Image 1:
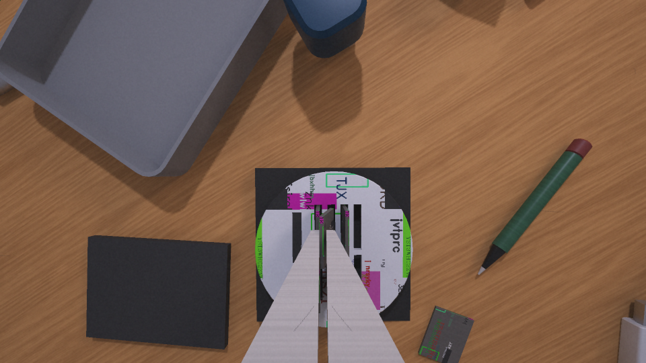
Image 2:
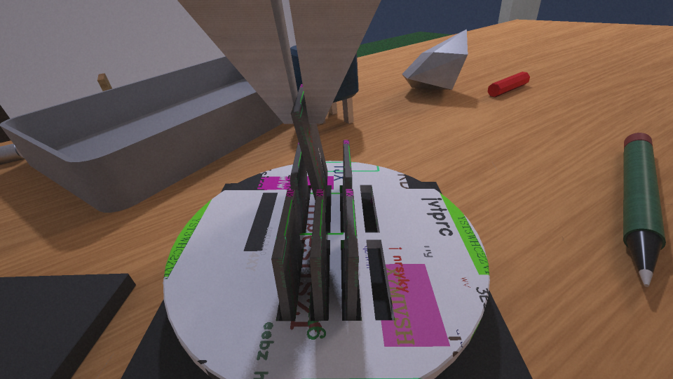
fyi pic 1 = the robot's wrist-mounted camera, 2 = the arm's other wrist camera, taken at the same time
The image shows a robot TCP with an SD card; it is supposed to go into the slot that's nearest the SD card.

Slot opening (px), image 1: (331, 227)
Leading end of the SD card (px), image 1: (331, 229)
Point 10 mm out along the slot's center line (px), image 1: (331, 230)
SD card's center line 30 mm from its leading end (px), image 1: (322, 241)
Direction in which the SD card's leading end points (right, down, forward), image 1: [0.18, -0.02, 0.98]
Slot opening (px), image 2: (324, 206)
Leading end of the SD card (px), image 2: (323, 191)
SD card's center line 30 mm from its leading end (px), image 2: (301, 103)
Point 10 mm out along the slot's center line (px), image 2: (323, 182)
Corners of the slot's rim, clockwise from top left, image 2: (319, 185), (331, 185), (330, 232), (315, 232)
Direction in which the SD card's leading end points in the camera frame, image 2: [0.18, 0.81, 0.55]
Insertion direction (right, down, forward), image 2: [0.01, 0.83, 0.56]
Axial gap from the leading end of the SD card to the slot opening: 0.7 cm
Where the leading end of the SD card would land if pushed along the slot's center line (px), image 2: (324, 206)
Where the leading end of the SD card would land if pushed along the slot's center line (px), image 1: (331, 227)

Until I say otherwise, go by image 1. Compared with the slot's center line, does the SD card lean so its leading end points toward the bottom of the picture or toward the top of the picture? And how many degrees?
0.0 deg

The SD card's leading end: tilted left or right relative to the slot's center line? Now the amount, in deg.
Right, 10.1 deg

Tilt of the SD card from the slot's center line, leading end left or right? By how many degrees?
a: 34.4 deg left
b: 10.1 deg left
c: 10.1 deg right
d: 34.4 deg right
c

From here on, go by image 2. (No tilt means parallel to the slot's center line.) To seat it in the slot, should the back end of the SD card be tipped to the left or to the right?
right
